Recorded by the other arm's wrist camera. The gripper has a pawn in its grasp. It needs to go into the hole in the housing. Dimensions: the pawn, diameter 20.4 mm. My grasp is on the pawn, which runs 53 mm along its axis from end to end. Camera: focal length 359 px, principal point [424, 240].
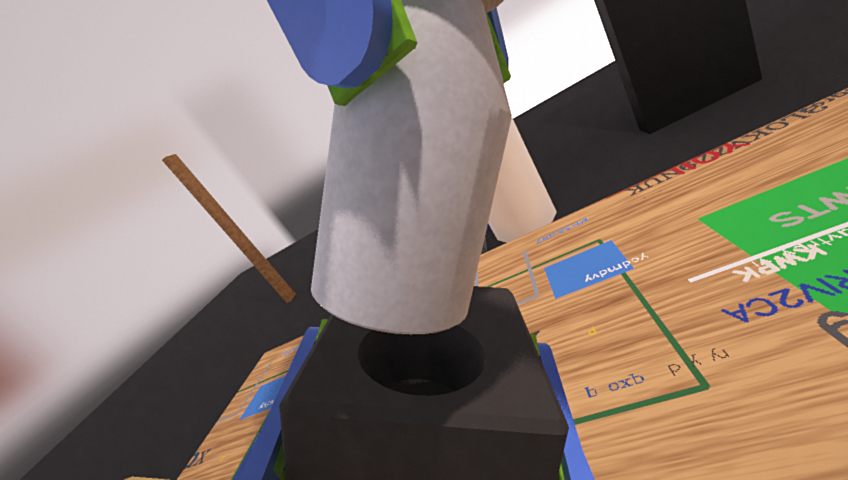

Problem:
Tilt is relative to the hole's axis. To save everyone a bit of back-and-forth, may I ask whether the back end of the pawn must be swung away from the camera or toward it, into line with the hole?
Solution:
Toward
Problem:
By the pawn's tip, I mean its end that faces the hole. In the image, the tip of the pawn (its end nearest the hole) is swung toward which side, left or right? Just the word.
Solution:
left
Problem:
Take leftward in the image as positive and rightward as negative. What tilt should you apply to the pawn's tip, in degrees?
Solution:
-8°
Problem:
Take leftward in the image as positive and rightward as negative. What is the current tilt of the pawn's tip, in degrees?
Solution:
8°
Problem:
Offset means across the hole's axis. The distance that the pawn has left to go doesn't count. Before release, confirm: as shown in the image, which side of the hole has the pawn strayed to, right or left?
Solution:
Left
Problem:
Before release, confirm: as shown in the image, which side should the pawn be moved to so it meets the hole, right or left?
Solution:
Right
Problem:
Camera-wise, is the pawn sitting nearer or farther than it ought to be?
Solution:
nearer
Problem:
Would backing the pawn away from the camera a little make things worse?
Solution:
No
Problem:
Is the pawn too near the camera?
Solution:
Yes
